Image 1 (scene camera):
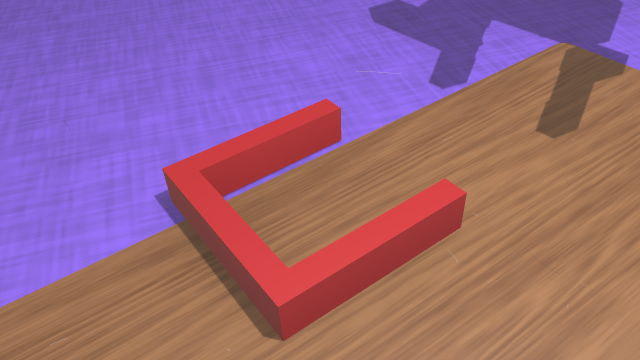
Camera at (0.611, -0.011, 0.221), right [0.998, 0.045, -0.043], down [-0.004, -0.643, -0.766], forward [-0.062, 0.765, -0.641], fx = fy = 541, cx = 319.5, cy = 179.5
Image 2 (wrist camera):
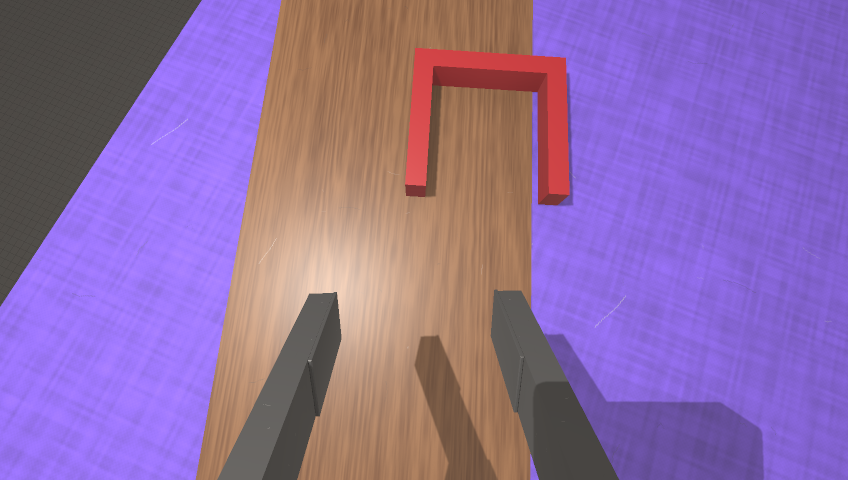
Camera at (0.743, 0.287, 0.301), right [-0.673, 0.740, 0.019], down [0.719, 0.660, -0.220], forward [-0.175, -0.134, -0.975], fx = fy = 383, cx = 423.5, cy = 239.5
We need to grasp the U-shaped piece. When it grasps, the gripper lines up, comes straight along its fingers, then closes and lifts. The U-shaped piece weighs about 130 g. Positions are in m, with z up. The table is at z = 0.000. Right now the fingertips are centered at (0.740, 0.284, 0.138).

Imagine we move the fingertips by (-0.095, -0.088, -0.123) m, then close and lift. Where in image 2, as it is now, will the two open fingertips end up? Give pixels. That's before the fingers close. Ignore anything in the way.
(375, 155) and (454, 155)

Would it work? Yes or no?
Yes
